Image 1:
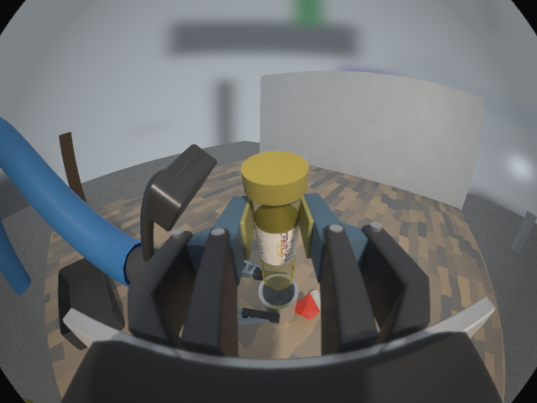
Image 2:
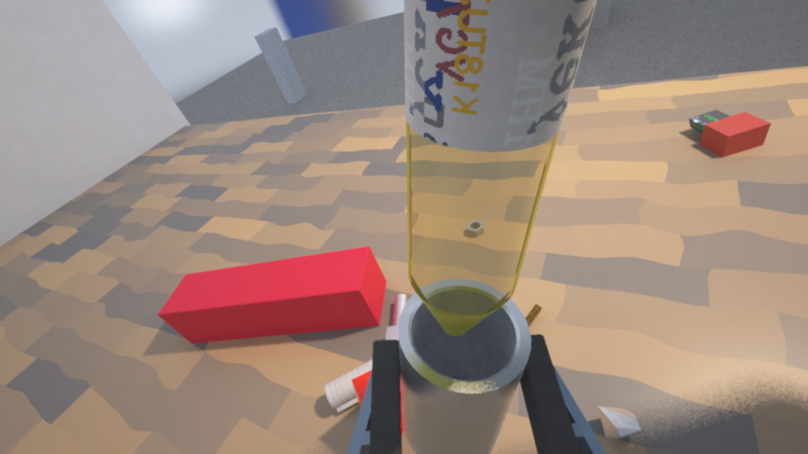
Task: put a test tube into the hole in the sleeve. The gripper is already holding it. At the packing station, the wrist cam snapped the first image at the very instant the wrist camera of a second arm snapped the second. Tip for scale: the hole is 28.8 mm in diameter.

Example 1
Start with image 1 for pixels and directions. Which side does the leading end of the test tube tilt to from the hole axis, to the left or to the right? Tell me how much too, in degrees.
0°
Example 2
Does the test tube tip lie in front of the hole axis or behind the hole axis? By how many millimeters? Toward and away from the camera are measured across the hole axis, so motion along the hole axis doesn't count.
2.5 mm behind
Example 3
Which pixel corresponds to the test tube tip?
[278, 287]
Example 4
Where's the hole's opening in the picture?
[278, 290]
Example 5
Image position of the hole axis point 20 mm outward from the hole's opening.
[278, 281]
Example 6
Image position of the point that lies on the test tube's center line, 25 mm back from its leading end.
[278, 274]
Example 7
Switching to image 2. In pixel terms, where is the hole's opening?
[463, 328]
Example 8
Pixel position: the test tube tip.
[454, 326]
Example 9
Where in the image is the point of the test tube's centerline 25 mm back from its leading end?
[462, 262]
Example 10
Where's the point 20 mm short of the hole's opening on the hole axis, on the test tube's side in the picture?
[470, 280]
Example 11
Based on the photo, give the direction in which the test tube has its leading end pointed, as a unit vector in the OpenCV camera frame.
[0.02, 0.76, 0.65]
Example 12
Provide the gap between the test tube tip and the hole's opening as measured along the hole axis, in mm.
1.4
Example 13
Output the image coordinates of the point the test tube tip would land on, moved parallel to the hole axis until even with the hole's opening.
[454, 329]
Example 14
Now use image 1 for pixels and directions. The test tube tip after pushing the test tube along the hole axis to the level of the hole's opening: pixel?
[278, 288]
